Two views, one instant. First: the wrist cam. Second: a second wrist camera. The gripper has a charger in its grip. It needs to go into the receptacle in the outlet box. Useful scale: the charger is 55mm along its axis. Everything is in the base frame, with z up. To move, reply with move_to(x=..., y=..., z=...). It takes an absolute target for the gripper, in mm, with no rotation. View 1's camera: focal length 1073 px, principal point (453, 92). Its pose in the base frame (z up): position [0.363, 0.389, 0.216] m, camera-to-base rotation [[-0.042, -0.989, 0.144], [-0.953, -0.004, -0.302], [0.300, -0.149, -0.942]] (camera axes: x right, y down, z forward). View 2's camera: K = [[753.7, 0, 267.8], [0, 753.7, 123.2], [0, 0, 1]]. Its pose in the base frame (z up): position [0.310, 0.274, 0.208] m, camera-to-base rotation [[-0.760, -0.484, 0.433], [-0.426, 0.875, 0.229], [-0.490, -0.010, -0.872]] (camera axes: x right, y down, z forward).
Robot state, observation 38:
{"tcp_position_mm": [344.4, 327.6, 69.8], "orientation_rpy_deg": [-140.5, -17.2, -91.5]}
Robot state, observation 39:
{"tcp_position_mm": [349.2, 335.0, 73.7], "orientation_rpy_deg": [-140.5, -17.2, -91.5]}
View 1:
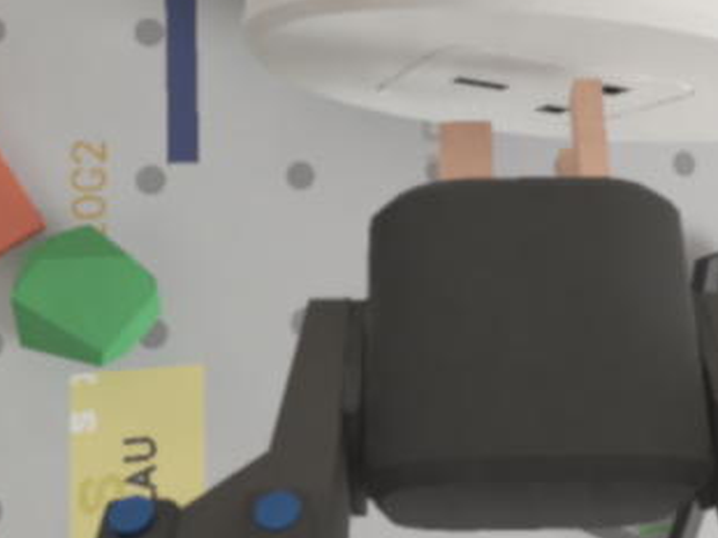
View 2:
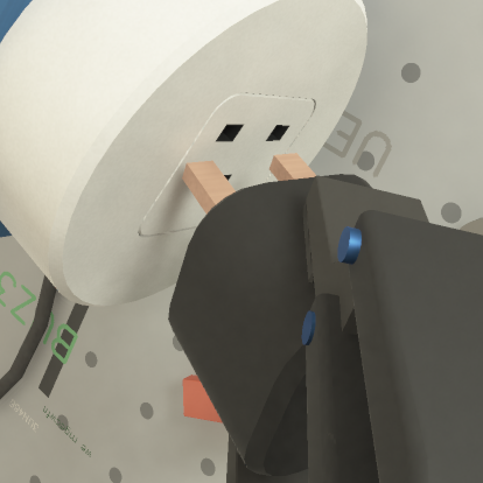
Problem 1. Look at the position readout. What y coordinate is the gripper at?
335.0 mm
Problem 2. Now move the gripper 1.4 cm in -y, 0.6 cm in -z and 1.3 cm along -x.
move_to(x=336.2, y=321.0, z=67.7)
